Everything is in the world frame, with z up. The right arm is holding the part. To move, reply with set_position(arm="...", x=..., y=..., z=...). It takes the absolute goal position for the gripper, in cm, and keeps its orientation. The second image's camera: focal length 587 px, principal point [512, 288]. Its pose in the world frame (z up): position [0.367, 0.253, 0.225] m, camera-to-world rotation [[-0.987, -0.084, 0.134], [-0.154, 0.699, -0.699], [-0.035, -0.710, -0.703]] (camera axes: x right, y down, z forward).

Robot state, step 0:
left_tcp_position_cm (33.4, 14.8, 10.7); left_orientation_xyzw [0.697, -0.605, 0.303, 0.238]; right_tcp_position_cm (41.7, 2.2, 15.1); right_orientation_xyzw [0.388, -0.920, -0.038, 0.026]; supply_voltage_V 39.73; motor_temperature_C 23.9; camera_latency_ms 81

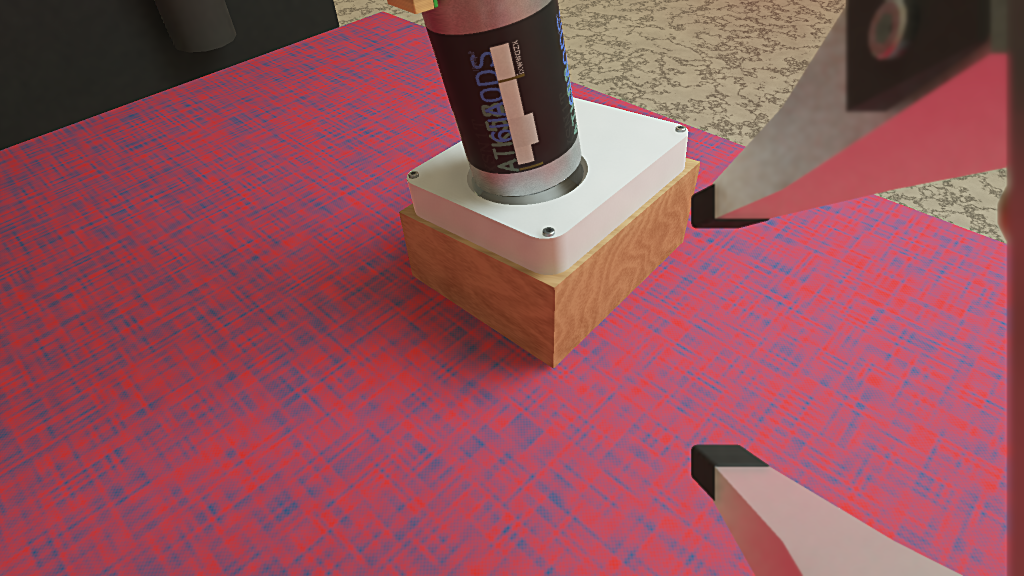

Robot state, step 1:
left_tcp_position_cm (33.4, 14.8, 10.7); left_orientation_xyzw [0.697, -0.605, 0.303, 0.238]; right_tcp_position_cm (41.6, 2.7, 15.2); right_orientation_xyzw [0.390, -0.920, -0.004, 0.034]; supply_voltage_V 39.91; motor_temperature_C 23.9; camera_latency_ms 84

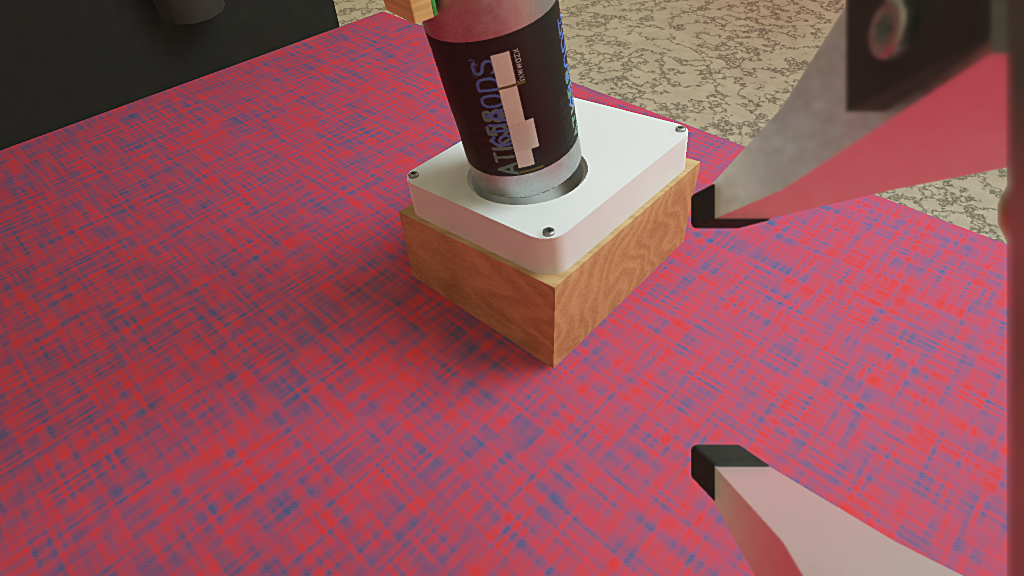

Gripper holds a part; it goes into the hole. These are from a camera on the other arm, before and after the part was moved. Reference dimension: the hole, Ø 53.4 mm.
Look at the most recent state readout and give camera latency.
84 ms

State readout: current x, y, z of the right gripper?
(41.6, 2.7, 15.2)

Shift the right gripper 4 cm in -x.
set_position(arm="right", x=37.6, y=2.7, z=15.2)
